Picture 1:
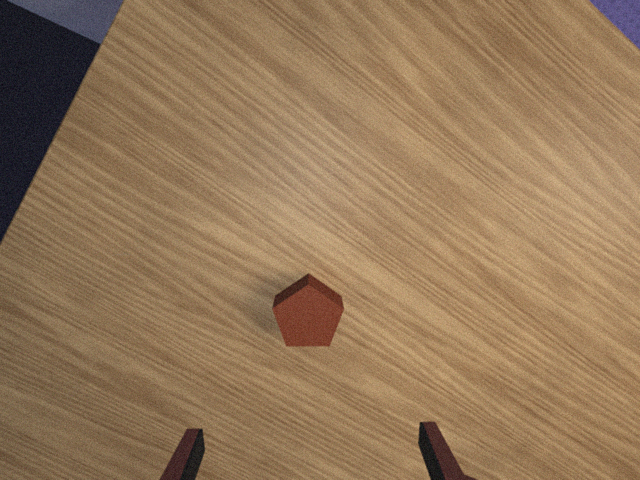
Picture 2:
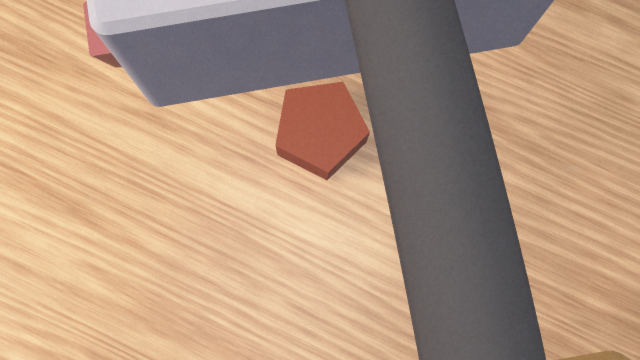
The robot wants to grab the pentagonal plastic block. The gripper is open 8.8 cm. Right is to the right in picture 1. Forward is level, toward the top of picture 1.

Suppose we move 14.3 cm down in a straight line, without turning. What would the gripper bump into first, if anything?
The table
